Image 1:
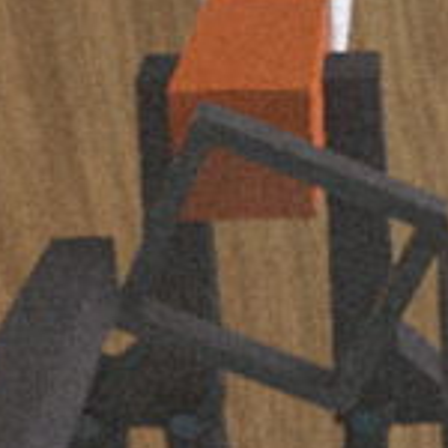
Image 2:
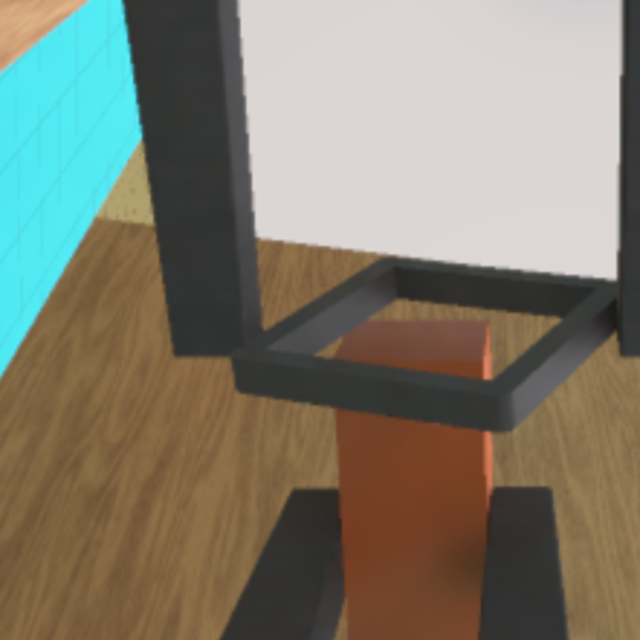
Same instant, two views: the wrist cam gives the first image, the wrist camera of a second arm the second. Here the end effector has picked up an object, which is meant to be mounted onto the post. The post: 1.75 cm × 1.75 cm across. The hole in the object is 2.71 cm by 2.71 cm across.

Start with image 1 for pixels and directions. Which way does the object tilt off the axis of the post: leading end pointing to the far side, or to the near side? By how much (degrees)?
near side, 6.4°
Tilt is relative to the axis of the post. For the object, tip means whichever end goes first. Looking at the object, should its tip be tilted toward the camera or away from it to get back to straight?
away
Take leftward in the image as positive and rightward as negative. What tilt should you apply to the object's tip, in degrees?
1.7°
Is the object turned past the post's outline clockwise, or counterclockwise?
clockwise
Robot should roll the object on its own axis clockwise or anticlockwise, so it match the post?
anticlockwise
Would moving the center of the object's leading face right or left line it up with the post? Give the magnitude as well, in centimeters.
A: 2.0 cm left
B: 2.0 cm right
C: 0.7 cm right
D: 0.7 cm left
D
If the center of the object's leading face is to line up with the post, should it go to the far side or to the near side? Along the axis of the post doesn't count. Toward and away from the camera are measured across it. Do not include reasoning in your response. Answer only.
near side
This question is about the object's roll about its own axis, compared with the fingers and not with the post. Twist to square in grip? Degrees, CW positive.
-24.7°
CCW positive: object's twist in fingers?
-24.7°
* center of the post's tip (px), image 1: (243, 156)
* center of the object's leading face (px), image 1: (280, 255)
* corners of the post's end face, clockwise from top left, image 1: (167, 90), (311, 88), (316, 219), (177, 220)
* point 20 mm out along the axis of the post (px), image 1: (225, 225)
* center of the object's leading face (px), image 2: (441, 352)
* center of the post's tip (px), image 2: (414, 338)
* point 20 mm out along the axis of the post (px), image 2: (408, 173)
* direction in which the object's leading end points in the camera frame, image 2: [0.05, 0.90, 0.44]
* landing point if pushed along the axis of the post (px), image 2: (441, 371)
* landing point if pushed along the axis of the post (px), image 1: (281, 248)
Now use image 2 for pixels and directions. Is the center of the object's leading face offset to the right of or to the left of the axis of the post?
right
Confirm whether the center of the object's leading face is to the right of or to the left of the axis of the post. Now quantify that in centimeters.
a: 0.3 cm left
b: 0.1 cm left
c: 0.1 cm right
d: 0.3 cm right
d
